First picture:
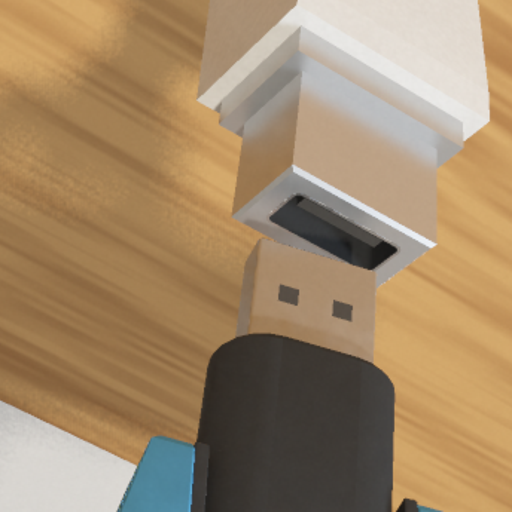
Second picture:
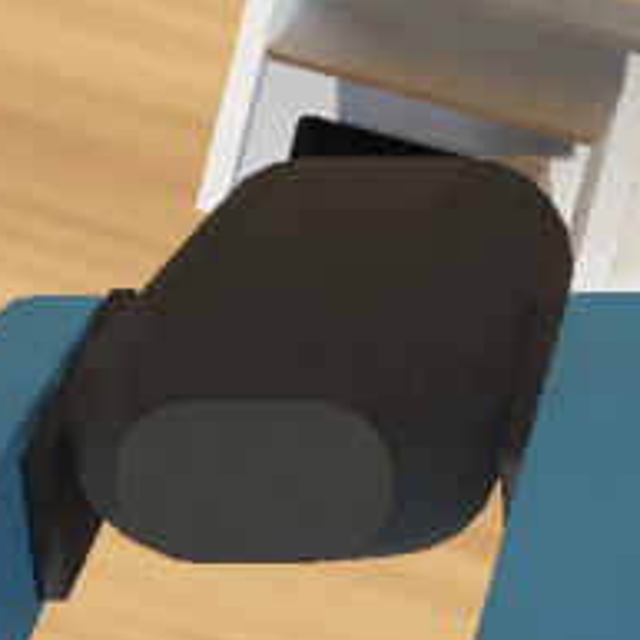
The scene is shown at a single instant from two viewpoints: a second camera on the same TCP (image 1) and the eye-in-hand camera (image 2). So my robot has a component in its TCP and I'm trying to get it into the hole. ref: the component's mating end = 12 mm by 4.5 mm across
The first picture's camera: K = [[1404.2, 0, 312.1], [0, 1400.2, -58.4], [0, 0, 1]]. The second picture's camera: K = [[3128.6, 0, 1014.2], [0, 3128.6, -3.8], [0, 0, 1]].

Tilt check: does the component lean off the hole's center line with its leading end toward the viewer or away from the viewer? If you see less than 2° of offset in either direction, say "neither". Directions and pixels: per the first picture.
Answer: neither
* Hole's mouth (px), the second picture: [407, 189]
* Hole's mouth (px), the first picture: [333, 234]
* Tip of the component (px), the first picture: [311, 266]
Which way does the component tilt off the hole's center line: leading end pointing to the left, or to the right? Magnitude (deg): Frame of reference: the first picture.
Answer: 0°
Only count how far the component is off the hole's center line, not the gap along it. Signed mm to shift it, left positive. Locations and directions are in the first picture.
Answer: -2.0 mm
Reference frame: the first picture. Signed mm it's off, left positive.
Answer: 2.0 mm
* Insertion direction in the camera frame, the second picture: [-0.03, -0.18, 0.98]
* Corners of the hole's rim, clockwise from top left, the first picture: [266, 218], [297, 192], [400, 249], [368, 273]
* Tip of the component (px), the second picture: [431, 199]
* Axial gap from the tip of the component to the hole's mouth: 4.2 mm
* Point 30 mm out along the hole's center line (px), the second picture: [291, 364]
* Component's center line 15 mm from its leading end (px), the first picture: [299, 405]
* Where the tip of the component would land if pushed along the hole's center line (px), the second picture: [444, 179]
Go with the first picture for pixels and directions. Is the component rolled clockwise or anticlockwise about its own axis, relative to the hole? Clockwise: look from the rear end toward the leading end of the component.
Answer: Anticlockwise
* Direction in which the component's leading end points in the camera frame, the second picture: [-0.03, -0.18, 0.98]
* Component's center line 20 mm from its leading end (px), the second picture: [360, 312]
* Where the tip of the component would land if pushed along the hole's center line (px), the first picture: [314, 231]
